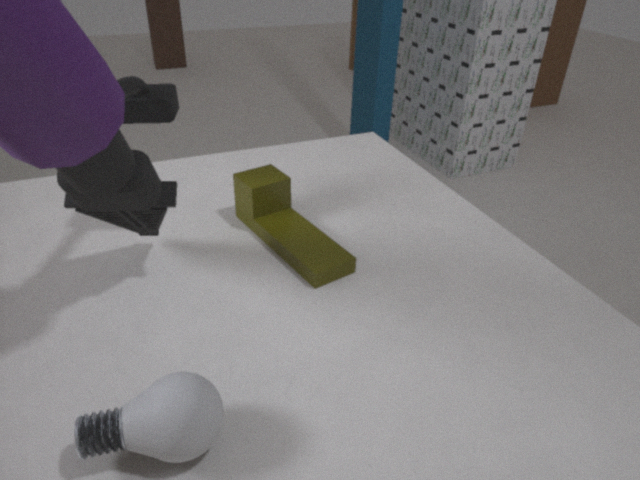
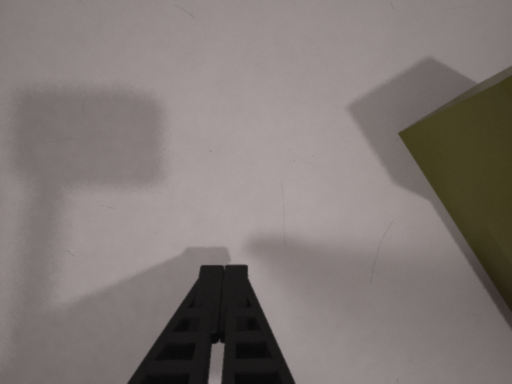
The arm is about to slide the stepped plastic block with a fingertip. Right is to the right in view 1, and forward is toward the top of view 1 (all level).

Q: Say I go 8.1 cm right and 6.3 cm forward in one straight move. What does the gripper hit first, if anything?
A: The stepped plastic block
